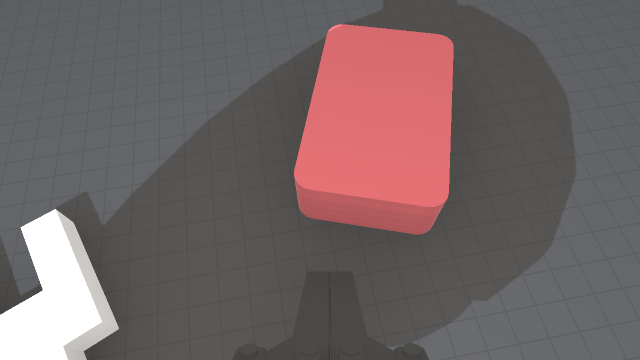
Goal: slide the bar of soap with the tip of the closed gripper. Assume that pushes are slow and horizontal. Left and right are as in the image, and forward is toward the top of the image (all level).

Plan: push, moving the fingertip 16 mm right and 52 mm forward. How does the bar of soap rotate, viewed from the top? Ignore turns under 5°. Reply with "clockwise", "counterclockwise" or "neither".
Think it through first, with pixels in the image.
The push goes from (329, 295) to (364, 173).
In the image, it goes mostly up.
The center of mass is at (377, 122).
The push's line passes through the center of mass.
Pushing up, through the center of mass, slides it with almost no turn.
Answer: neither
